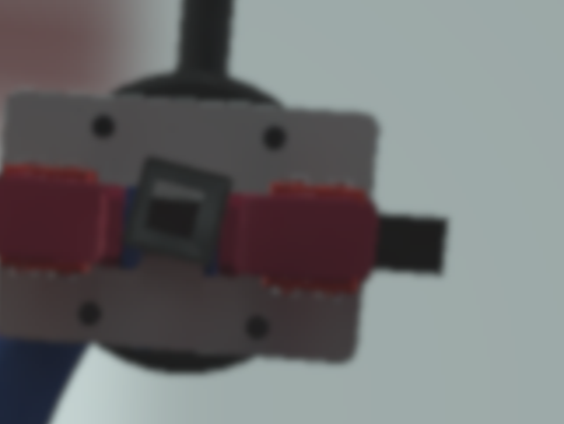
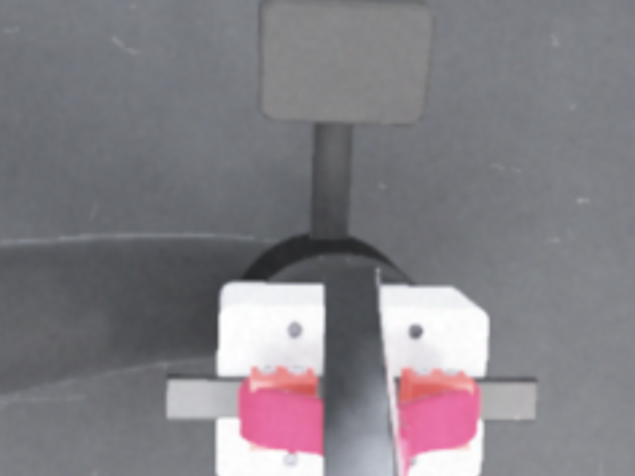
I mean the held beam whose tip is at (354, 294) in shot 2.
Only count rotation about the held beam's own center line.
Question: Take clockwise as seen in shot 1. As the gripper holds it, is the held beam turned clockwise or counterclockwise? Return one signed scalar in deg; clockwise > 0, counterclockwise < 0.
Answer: 11
